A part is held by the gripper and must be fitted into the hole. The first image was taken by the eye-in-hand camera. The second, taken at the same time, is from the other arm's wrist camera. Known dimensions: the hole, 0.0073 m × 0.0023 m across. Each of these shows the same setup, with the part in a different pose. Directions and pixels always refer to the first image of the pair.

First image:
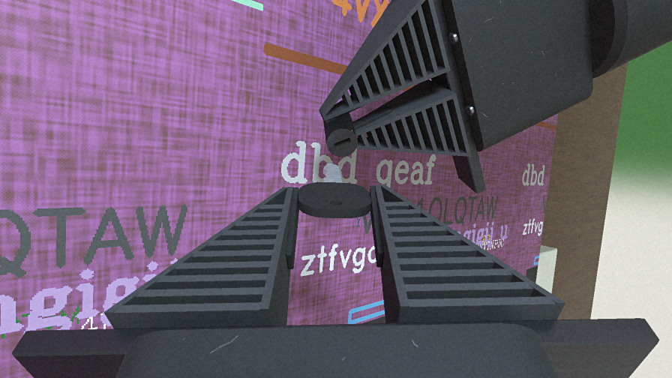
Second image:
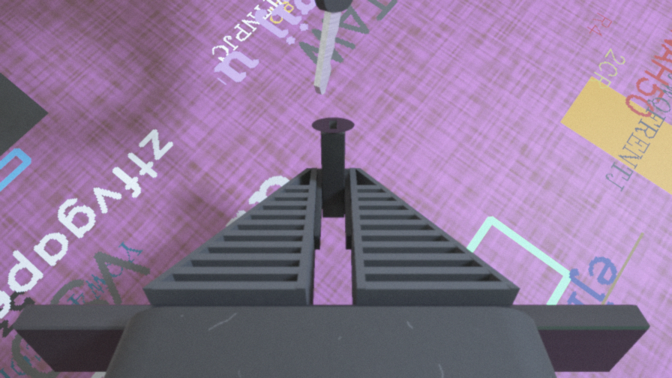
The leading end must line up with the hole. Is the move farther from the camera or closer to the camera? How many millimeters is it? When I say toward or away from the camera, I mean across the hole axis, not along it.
5.7 mm closer
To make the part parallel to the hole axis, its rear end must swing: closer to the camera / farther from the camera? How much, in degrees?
10.5 degrees farther
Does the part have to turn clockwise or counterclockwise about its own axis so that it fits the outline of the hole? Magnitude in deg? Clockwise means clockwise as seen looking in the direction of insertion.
25.2 degrees counterclockwise

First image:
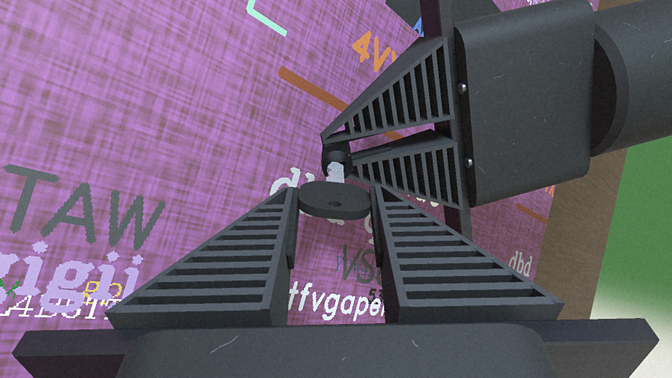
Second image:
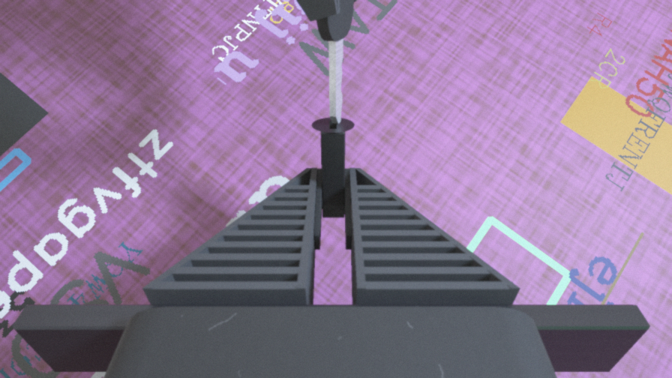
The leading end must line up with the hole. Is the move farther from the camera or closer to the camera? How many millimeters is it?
0.8 mm farther
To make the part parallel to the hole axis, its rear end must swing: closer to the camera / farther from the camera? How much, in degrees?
0.0 degrees
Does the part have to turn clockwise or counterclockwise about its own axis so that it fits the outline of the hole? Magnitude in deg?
17.9 degrees counterclockwise

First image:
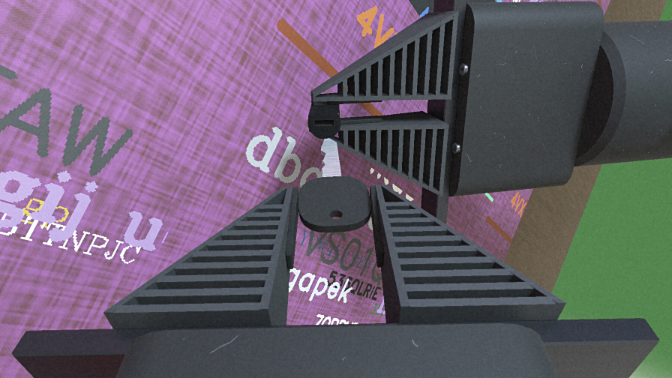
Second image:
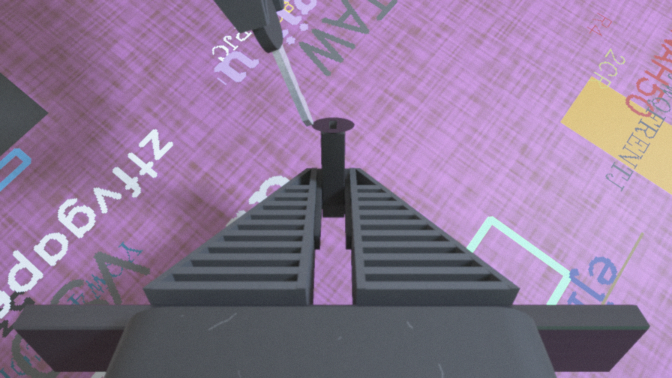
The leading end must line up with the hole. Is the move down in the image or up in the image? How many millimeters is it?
6.9 mm up
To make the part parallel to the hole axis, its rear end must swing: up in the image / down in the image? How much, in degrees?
19.6 degrees up
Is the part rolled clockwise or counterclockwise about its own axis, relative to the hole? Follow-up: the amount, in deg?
0.0 degrees

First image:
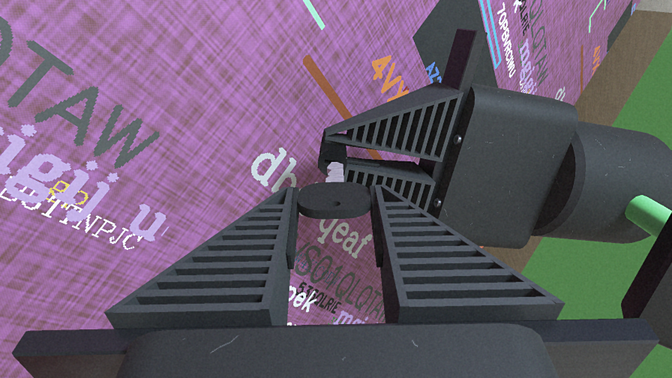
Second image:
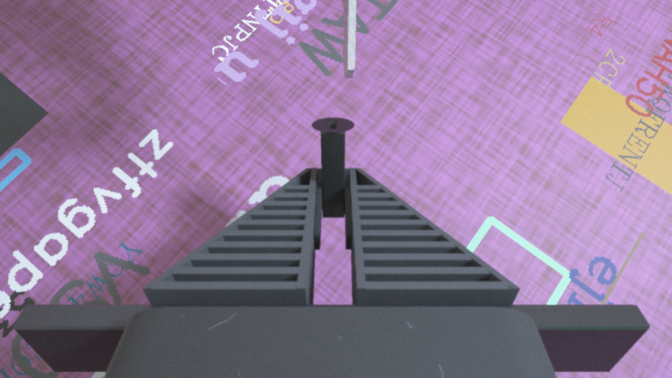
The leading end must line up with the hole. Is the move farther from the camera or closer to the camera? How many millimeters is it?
4.3 mm farther
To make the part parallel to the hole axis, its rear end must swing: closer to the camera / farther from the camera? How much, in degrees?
0.0 degrees
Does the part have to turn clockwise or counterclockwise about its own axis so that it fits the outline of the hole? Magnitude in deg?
12.2 degrees clockwise
